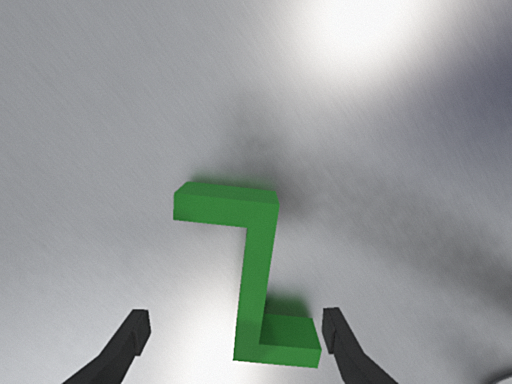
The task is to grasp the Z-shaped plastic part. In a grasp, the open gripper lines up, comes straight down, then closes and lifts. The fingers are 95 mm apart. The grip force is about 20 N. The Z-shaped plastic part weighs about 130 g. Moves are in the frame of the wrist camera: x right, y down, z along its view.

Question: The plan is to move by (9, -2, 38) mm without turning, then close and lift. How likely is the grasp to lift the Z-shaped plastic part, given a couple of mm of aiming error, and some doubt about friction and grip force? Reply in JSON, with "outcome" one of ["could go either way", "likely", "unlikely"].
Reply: {"outcome": "unlikely"}

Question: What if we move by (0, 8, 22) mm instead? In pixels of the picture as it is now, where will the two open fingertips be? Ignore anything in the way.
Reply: (164, 315) and (313, 314)

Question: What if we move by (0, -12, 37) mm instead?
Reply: (172, 277) and (308, 276)

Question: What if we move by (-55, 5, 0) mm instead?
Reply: (50, 330) and (223, 328)
